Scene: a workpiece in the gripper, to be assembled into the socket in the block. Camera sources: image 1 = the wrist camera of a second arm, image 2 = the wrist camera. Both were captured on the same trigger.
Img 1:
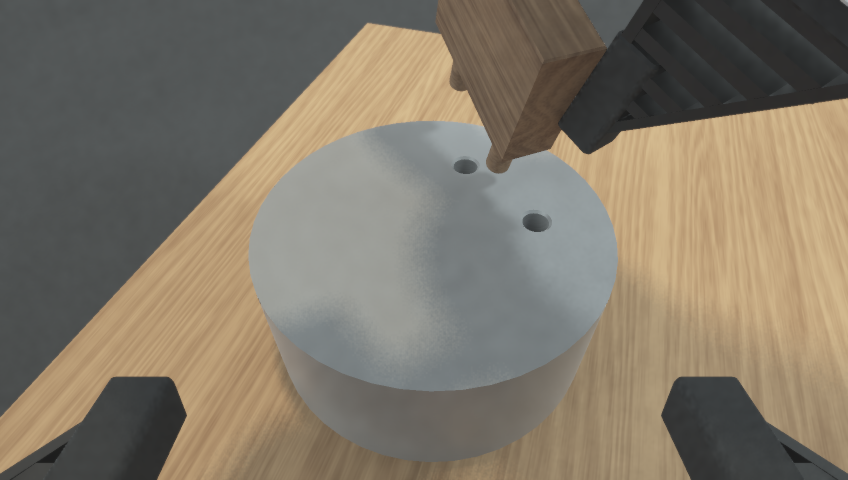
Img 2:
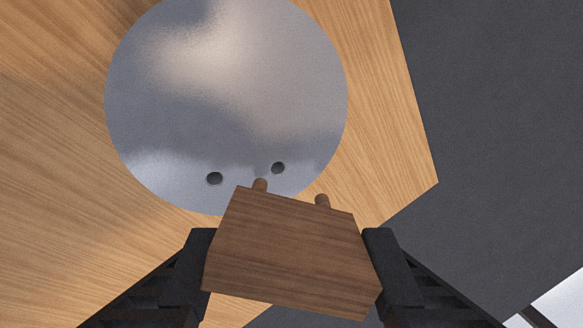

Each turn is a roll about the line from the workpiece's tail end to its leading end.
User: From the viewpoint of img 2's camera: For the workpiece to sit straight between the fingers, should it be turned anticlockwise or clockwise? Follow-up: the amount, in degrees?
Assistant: Anticlockwise, 16°
